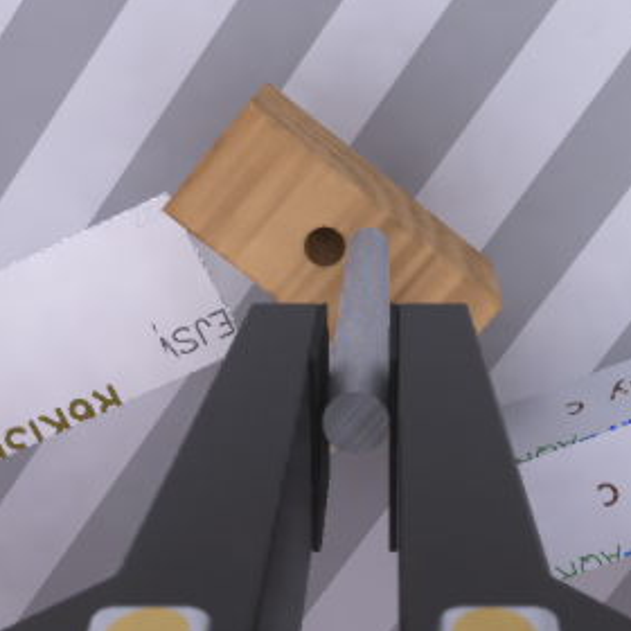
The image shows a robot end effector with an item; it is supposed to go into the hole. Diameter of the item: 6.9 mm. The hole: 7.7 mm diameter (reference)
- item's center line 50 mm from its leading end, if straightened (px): (358, 372)
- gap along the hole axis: 23.7 mm
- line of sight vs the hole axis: 17 degrees
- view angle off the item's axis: 16 degrees
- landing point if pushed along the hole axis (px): (372, 210)
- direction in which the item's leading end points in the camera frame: [0.00, -0.19, 0.98]
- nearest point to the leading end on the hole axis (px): (315, 289)
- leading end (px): (369, 248)

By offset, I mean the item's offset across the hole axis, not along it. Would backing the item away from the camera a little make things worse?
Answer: No

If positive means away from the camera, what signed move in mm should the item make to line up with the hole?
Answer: +8.3 mm
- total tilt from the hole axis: 0 degrees
